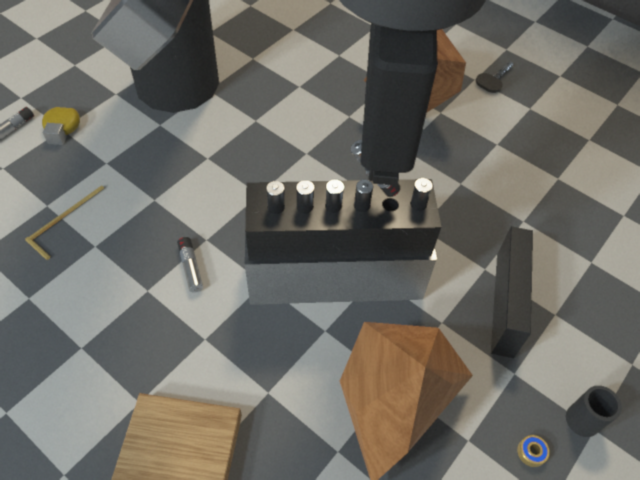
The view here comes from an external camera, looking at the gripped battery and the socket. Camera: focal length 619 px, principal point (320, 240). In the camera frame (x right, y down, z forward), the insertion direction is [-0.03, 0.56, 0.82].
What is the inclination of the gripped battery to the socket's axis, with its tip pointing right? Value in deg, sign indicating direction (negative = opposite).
33
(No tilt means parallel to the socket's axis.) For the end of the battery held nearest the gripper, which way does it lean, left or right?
left
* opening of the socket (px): (390, 204)
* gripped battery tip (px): (393, 190)
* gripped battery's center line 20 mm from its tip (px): (377, 171)
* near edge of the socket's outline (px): (389, 211)
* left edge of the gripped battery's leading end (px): (386, 191)
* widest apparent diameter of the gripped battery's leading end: 17 px
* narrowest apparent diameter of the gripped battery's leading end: 11 px
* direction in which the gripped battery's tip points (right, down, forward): [0.53, 0.51, 0.67]
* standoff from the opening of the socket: 14.1 mm
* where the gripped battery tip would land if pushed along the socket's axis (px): (390, 204)
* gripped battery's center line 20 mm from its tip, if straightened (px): (397, 168)
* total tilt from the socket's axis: 34°
